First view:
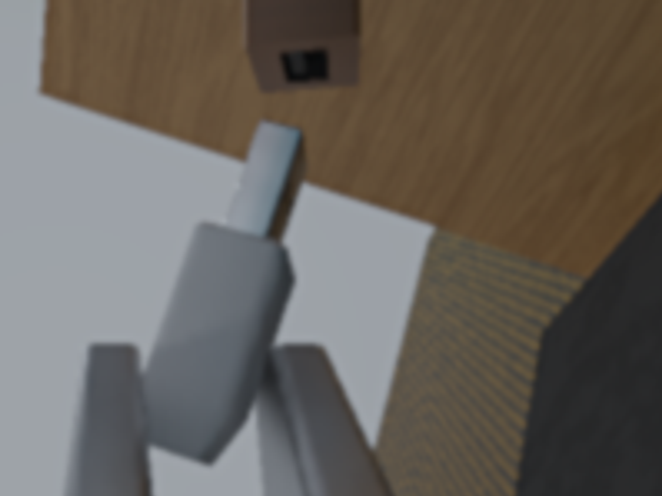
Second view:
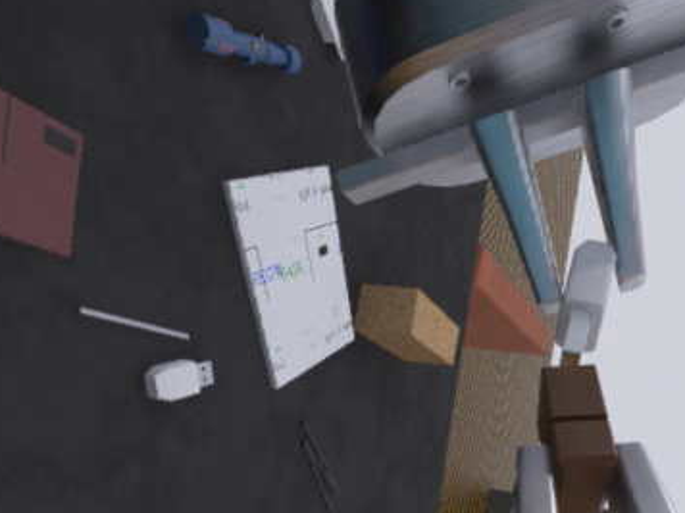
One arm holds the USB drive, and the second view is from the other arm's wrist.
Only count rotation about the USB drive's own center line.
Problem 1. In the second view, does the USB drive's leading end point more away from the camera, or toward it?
toward

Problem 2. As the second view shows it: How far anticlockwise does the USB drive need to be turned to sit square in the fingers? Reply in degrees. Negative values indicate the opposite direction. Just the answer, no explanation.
18
